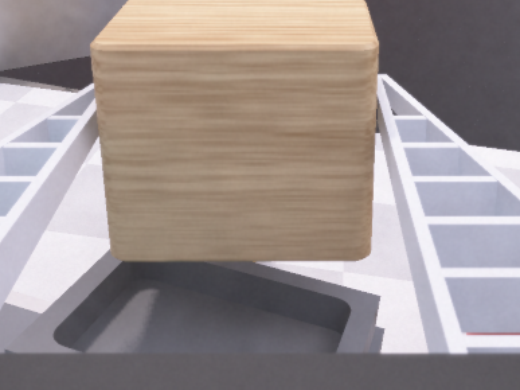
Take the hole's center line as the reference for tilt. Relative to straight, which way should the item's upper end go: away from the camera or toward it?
Its upper end should go away from the camera.
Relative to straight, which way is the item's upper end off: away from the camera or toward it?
Its upper end is off toward the camera.
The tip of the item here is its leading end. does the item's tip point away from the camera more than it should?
yes
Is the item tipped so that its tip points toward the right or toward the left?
Its tip points toward the right.
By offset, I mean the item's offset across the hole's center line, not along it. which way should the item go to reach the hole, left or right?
left
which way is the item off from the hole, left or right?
right
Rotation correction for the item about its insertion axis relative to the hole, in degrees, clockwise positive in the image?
+16.1
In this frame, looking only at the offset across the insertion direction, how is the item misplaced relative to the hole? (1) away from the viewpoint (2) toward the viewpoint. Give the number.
1
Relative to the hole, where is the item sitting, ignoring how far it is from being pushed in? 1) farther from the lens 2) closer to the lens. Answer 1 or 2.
1
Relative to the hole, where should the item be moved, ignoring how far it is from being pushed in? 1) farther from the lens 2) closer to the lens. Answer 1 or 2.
2
